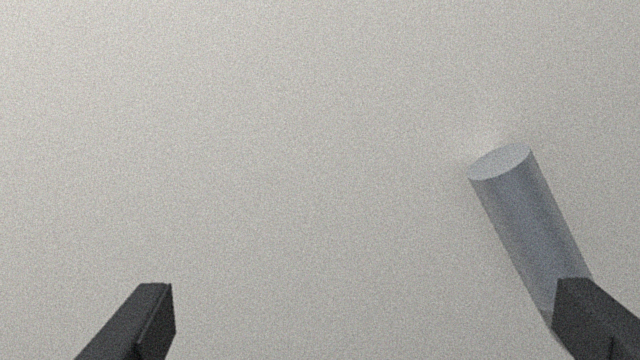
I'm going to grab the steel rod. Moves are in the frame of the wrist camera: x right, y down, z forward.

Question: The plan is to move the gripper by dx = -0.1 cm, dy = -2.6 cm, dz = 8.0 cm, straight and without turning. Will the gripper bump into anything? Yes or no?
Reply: No

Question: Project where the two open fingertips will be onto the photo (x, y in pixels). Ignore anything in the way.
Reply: [231, 184] and [455, 182]
